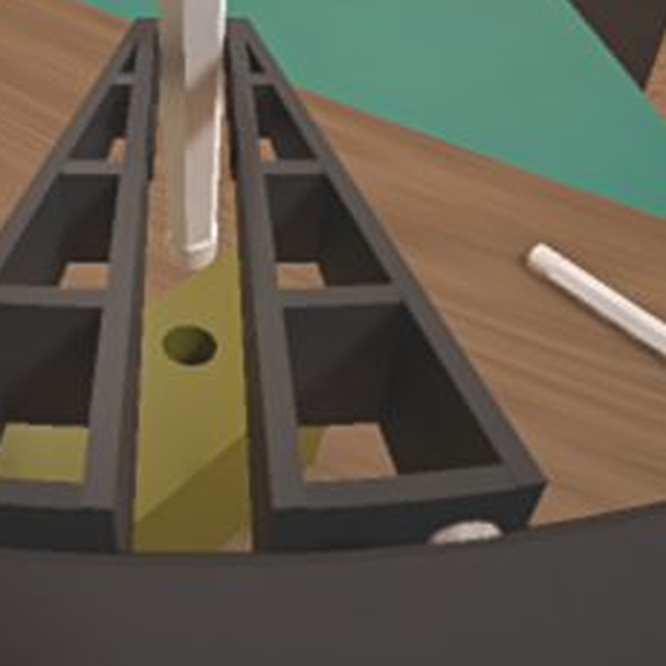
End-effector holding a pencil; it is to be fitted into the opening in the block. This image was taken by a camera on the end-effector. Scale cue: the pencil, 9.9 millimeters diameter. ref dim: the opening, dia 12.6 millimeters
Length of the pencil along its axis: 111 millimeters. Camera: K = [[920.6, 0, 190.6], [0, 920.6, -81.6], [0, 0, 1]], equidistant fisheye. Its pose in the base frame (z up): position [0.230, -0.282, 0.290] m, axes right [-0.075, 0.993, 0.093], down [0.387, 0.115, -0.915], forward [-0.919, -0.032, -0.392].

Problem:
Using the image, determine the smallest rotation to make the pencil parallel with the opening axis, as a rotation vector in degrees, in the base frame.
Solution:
[-4, -20, 0]

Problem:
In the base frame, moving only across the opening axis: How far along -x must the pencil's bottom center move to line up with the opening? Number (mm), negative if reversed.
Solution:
2.4

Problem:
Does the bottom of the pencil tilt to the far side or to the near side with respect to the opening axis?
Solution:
far side

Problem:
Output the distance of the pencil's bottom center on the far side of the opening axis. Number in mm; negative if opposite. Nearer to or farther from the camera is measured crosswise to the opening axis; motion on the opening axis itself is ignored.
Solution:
-2.4

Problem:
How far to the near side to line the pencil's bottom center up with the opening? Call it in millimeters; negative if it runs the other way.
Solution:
-2.4

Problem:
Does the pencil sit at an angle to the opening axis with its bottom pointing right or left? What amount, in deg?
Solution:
right, 3.1°

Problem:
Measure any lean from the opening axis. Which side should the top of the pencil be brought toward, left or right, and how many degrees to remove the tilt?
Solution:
Right, 3.1°

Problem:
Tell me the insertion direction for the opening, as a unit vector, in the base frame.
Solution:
[0.00, 0.00, -1.00]

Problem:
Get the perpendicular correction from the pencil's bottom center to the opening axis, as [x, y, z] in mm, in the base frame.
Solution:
[-2.4, 2.5, 0.0]

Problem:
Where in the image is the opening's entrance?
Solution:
(189, 345)

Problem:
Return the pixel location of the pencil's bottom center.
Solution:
(191, 250)

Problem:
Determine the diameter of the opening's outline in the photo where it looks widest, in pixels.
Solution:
56 px

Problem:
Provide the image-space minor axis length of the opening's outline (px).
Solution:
41 px

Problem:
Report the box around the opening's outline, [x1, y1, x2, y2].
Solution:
[162, 325, 217, 366]

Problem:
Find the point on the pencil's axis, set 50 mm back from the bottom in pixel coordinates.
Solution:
(191, 111)

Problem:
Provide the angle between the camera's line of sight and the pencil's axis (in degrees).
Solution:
26.3°

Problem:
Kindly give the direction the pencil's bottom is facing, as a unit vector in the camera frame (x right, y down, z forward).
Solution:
[0.00, 0.73, 0.68]

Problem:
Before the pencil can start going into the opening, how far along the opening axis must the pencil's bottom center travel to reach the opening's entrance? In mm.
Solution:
32.9 mm

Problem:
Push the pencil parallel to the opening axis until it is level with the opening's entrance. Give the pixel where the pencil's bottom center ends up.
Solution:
(178, 351)

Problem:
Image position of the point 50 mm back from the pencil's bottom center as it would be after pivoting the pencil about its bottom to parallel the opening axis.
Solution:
(218, 41)
